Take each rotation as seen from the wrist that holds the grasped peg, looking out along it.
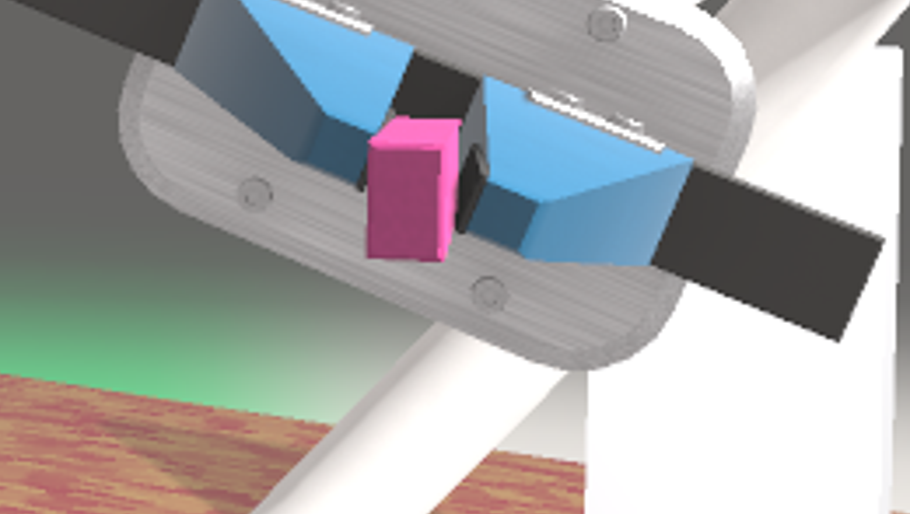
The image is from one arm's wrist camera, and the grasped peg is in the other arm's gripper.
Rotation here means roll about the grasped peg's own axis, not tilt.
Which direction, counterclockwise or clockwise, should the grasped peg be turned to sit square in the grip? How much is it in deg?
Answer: counterclockwise, 21°
